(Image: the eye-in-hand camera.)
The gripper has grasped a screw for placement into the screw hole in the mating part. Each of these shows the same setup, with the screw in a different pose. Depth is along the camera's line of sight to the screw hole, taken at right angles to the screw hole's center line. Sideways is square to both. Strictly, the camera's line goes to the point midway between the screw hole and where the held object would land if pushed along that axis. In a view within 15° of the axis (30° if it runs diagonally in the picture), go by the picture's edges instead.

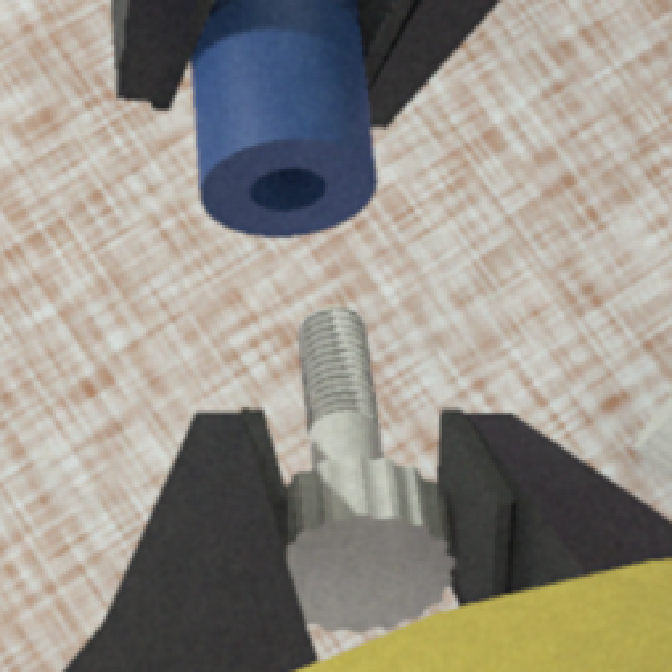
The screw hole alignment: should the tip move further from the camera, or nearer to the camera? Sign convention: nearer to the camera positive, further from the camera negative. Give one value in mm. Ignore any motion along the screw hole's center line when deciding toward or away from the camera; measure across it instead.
3
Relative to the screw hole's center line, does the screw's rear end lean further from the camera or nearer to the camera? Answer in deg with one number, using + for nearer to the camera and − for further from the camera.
16
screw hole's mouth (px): (288, 190)
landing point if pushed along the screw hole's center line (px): (319, 204)

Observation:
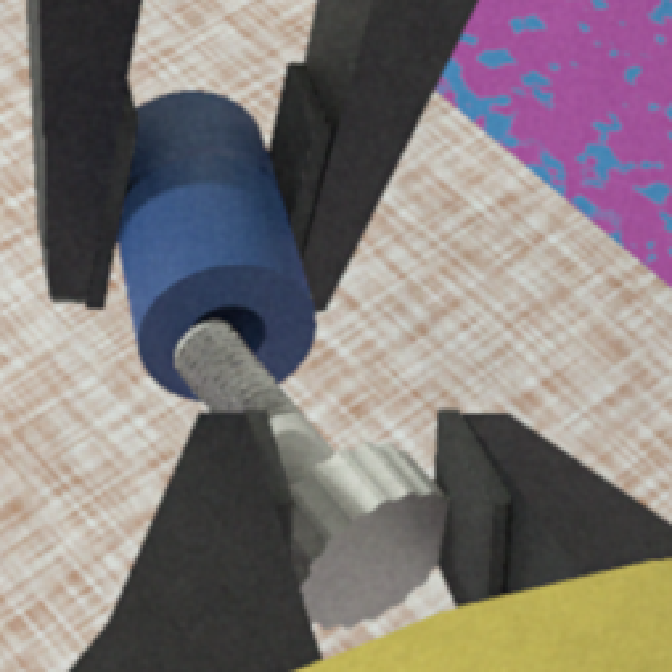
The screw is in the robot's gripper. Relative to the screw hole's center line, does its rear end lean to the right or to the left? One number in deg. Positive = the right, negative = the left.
21
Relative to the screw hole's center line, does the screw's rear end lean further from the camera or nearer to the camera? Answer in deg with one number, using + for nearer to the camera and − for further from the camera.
-7
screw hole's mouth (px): (227, 335)
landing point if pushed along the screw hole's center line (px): (200, 338)

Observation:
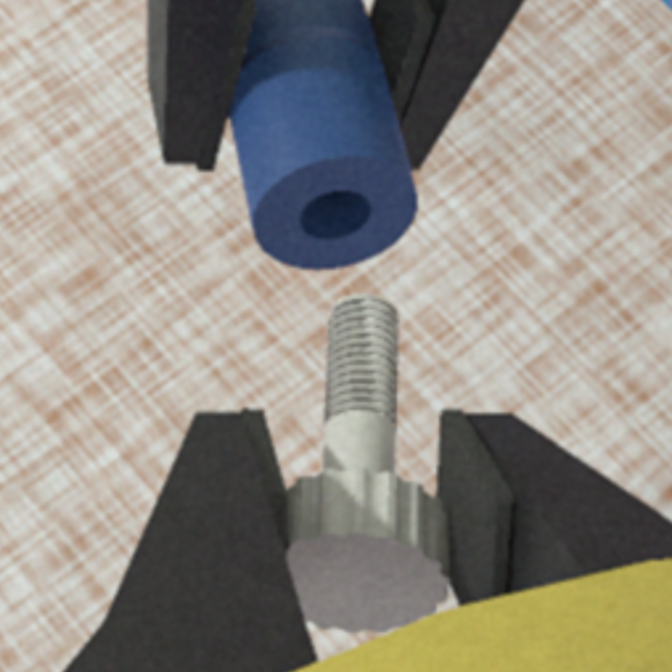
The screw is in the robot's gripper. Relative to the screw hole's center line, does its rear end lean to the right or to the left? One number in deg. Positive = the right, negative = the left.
-12
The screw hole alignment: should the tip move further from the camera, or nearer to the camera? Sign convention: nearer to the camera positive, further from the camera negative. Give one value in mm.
-7
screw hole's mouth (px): (335, 215)
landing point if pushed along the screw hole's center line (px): (327, 166)

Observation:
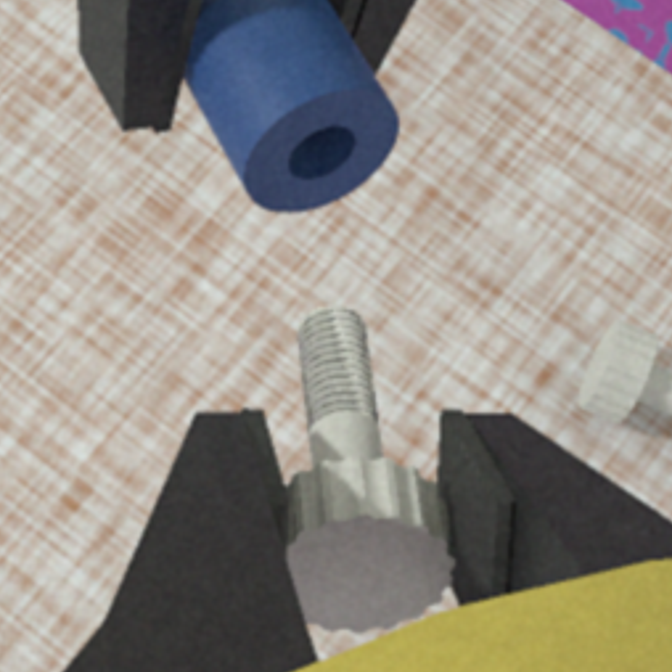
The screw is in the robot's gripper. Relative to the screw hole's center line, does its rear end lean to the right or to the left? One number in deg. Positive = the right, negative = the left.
-15
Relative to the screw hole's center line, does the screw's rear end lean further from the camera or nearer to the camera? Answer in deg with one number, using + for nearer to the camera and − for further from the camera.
15
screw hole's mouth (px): (321, 153)
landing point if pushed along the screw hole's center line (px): (245, 175)

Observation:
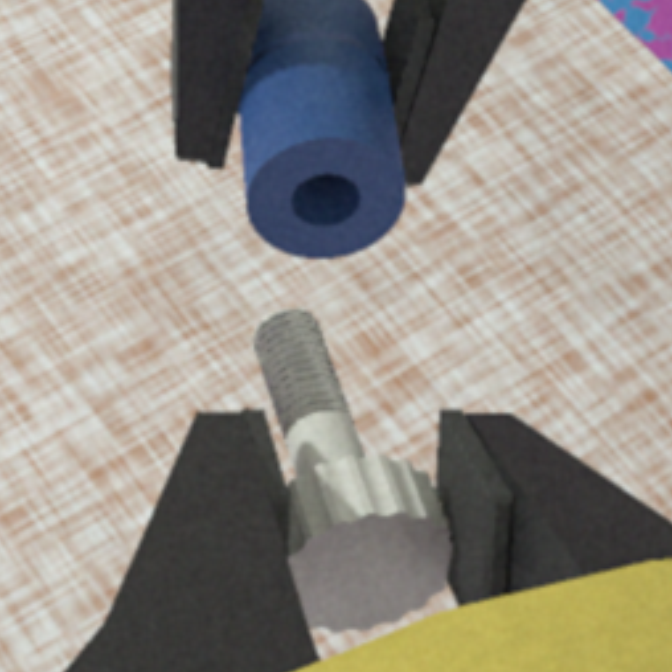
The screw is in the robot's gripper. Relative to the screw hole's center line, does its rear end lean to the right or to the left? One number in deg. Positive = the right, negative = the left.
10
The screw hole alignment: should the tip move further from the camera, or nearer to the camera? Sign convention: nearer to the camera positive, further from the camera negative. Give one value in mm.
-9
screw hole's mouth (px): (325, 200)
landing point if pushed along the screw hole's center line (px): (266, 137)

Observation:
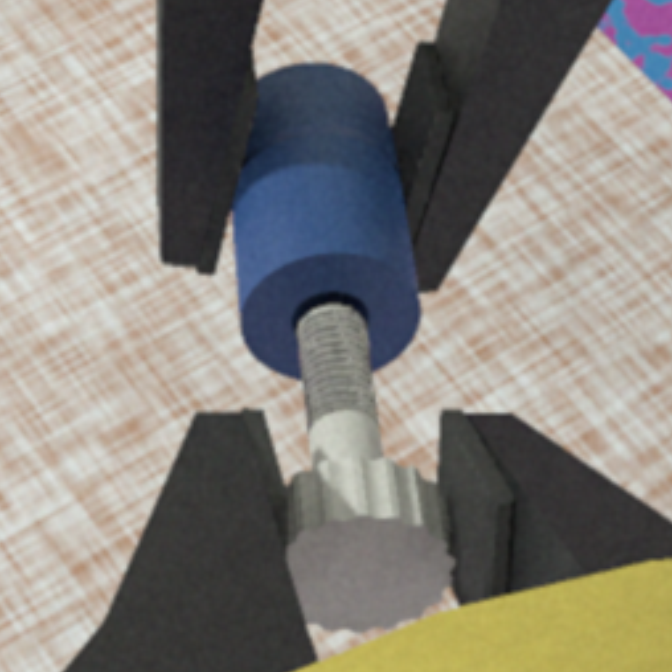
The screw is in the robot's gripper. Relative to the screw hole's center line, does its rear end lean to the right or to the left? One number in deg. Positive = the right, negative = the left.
0
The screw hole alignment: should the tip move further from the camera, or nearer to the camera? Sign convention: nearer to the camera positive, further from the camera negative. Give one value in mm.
0
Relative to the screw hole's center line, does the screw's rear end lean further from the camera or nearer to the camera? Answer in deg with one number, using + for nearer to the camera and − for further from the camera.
0
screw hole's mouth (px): (330, 319)
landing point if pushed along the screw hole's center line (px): (330, 319)

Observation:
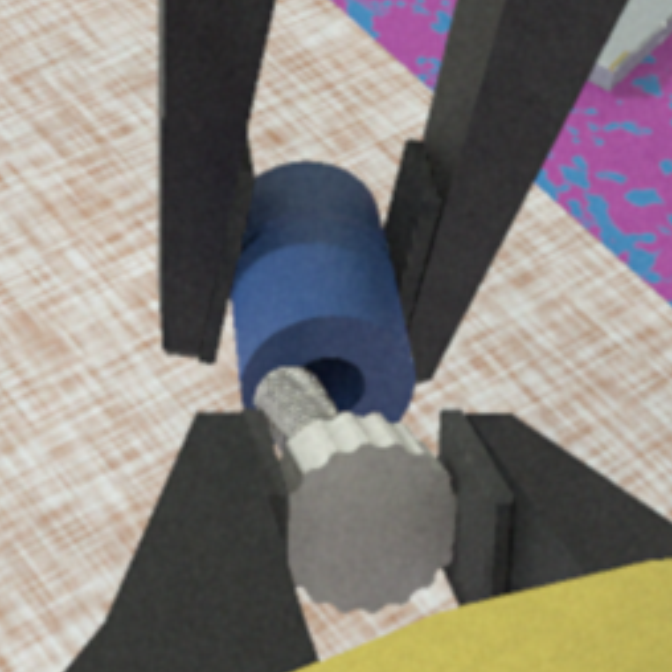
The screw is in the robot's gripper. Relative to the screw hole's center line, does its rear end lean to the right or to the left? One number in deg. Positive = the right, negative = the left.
10
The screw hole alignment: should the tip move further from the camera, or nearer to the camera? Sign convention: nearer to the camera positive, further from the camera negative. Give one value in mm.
-2
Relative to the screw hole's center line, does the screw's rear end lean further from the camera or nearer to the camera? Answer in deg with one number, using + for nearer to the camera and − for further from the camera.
14
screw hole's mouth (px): (327, 387)
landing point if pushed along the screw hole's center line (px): (284, 378)

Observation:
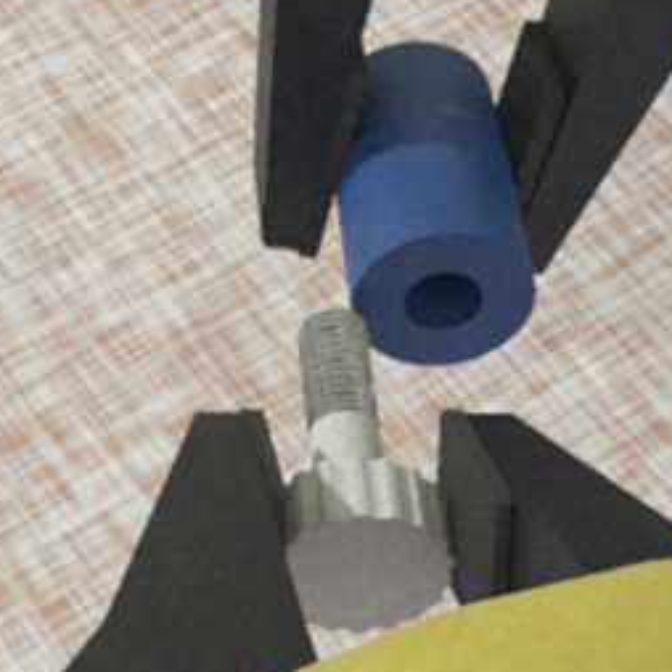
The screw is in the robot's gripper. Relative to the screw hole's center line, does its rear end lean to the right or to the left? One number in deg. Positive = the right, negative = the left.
0
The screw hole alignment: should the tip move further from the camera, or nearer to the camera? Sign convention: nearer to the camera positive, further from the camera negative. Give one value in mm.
1
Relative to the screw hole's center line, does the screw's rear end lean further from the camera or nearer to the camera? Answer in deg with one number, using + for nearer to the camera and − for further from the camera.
0
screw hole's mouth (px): (443, 301)
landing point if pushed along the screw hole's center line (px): (331, 327)
